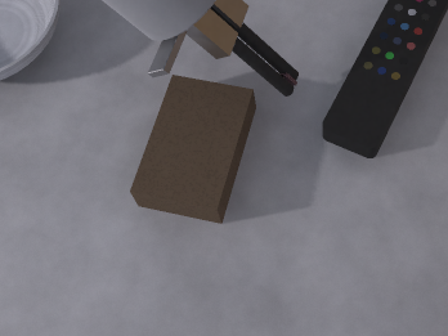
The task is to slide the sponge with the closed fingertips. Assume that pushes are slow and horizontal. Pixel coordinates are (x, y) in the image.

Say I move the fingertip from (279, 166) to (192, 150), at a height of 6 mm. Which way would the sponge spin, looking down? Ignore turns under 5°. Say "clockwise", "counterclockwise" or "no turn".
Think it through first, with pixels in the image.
In the image, it goes mostly left.
The center of mass is at (196, 147). Projected to the push's height, it's at (198, 151).
The push's line passes through the center of mass.
Pushing left, through the center of mass, slides it with almost no turn.
Answer: no turn
